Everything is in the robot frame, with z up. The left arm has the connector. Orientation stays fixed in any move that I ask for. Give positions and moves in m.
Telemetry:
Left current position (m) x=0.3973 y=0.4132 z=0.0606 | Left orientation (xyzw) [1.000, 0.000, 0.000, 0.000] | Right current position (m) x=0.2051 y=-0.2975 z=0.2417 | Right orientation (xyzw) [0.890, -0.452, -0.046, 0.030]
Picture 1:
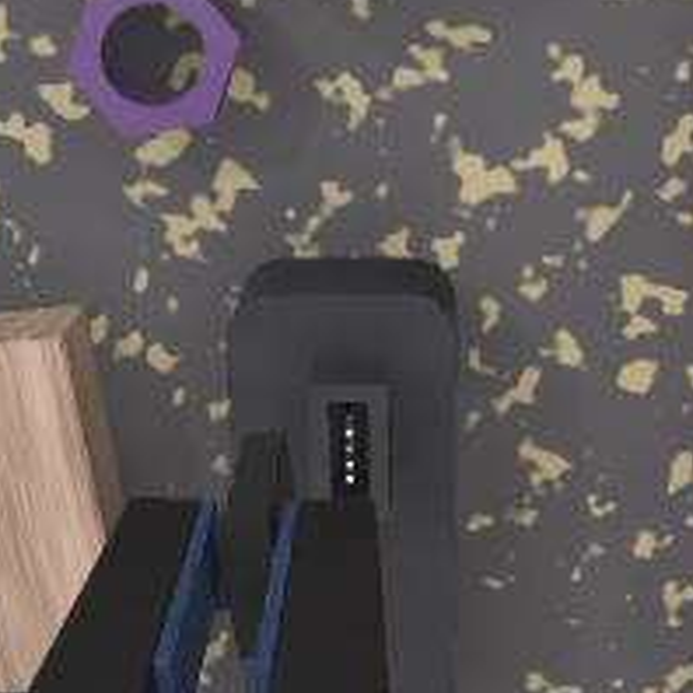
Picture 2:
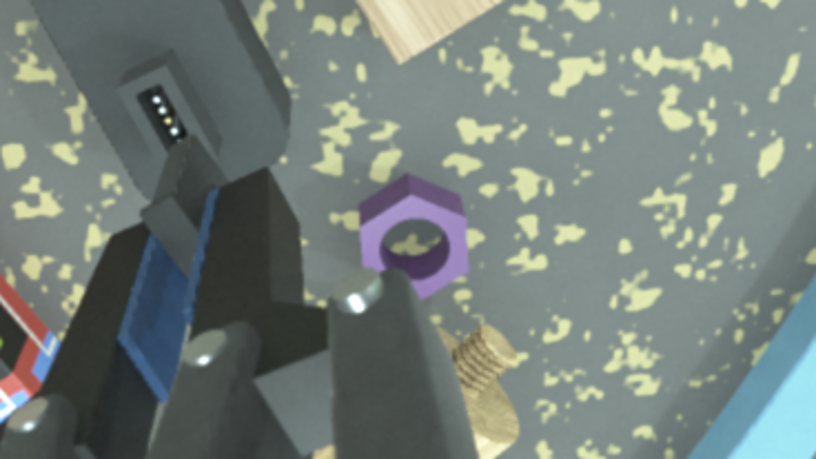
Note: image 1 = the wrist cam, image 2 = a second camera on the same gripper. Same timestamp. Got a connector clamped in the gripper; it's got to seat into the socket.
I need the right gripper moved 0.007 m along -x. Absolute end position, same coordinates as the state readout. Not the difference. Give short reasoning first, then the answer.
Now at x=0.2051 y=-0.2975 z=0.2417
Move by x=-0.0070 y=0.0000 z=0.0000
x: 0.2051 - 0.0070 = 0.1981
y: -0.2975 + 0.0000 = -0.2975
z: 0.2417 + 0.0000 = 0.2417
Answer: x=0.1981 y=-0.2975 z=0.2417
